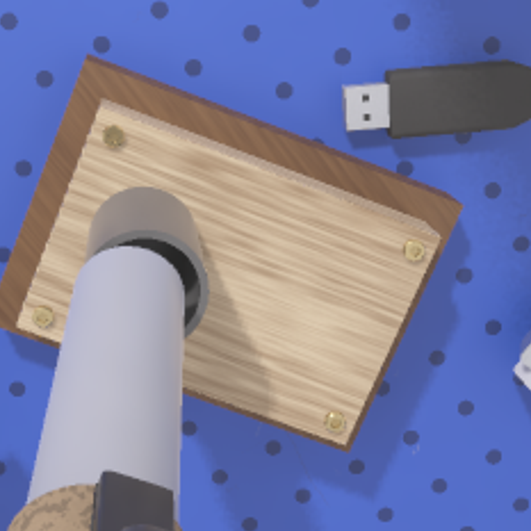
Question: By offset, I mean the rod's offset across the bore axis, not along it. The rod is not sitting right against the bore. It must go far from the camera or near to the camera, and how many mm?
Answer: Far from the camera, by 1.1 mm.
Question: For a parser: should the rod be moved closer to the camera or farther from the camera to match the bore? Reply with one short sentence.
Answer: It should be moved farther from the camera.
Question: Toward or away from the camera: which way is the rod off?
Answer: Toward the camera
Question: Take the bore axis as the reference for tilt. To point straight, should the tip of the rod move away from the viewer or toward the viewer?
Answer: away
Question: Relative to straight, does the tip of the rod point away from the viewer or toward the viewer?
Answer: toward
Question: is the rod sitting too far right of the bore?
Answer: no
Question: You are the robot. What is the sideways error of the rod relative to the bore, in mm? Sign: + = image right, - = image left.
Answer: -3.3 mm
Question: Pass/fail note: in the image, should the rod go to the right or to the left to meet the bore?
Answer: To the right
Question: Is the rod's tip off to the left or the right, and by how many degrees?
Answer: The right, 4°
